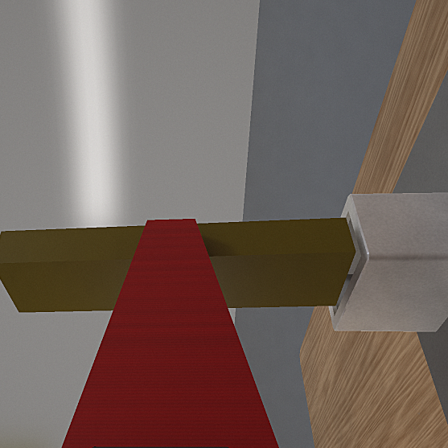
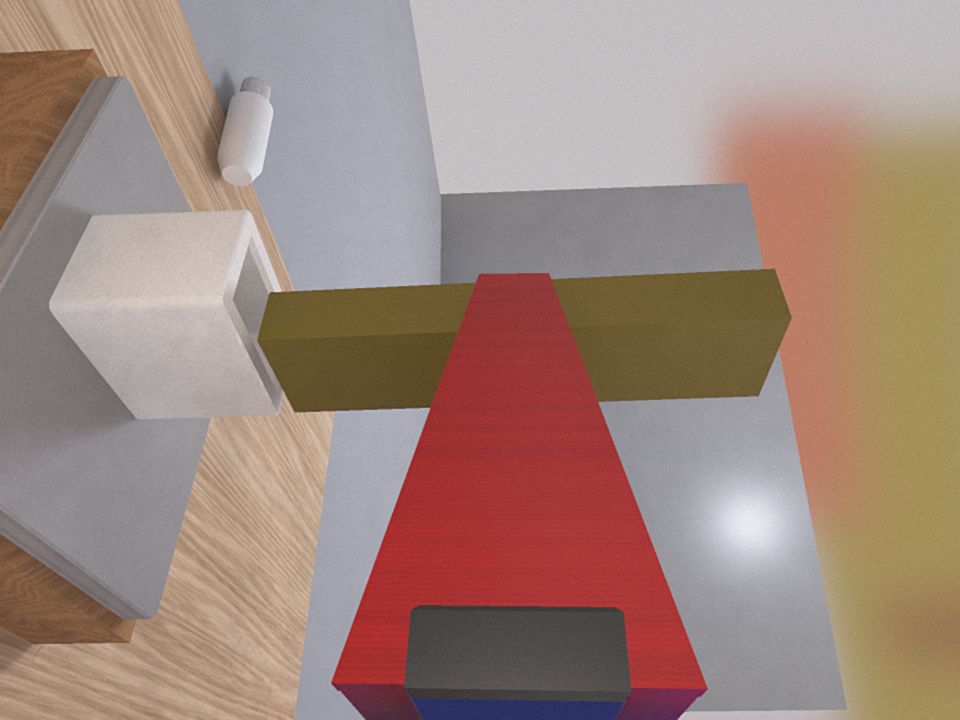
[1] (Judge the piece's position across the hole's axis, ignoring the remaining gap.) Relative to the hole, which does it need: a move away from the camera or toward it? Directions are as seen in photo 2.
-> toward

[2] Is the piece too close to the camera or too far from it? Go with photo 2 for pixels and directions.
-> Too far

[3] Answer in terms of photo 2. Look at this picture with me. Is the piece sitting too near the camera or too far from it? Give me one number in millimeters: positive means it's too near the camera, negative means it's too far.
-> -2 mm

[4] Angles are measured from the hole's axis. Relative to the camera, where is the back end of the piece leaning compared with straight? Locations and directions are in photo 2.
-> Toward the camera

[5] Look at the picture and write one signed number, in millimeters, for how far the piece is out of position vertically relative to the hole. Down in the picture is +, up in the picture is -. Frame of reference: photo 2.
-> +8 mm
